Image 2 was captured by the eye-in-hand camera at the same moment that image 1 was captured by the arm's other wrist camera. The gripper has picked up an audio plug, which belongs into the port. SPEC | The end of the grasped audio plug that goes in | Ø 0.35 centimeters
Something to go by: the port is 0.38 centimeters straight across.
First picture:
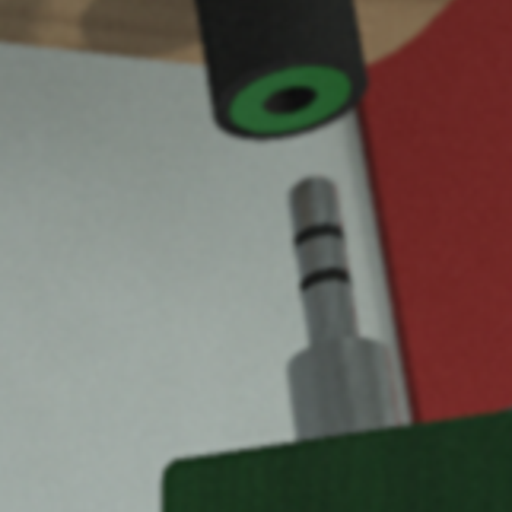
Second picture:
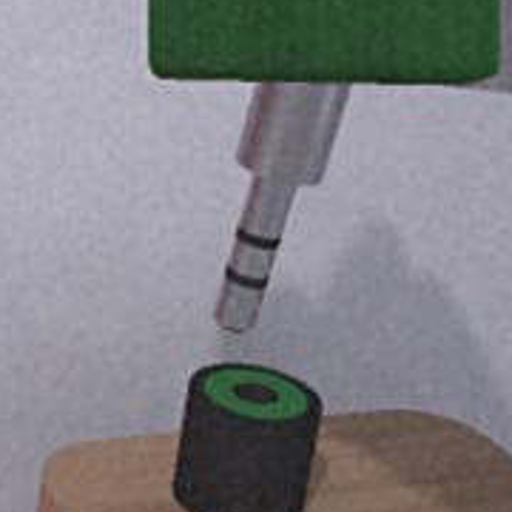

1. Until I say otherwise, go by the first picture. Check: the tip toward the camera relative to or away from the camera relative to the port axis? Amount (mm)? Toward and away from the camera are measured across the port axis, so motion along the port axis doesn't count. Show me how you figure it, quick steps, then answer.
The first picture: tip at (311, 185), port at (289, 100)
The second picture: tip at (231, 325), port at (255, 393)
Let g be the gap along the axis, d the offset away from the first picture's camera, and s the offset to the right in the first picture
s ≈ 0.4 mm
In the first picture it looks 6.0 mm out along the axis: 0.88 g + 0.48 d = 6.0
In the second picture it looks -2.8 mm across the axis (right is positive): -0.95 d - 0.31 s = -2.8
Solving: g = 5.3 mm, d = 2.8 mm
Answer: away, 2.8 mm
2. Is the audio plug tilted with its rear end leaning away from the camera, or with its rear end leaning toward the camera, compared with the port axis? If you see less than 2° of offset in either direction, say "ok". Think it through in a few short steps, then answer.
If it were straight, the audio plug would be seen about 64° from end-on
It's seen about 58° from end-on
Its rear end leans 64 - 58 = 6° toward the camera, so its tip points away from the camera
Answer: toward
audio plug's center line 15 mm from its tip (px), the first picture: (338, 375)
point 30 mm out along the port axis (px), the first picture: (358, 506)
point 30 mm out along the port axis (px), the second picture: (318, 37)
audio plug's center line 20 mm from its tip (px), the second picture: (299, 95)
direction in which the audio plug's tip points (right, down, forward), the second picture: [-0.19, 0.92, 0.35]
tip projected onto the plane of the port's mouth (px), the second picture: (221, 384)
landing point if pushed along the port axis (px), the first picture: (299, 117)
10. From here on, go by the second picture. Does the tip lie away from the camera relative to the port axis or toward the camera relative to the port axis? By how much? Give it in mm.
away, 0.5 mm
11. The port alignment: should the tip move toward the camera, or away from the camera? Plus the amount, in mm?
toward, 0.5 mm
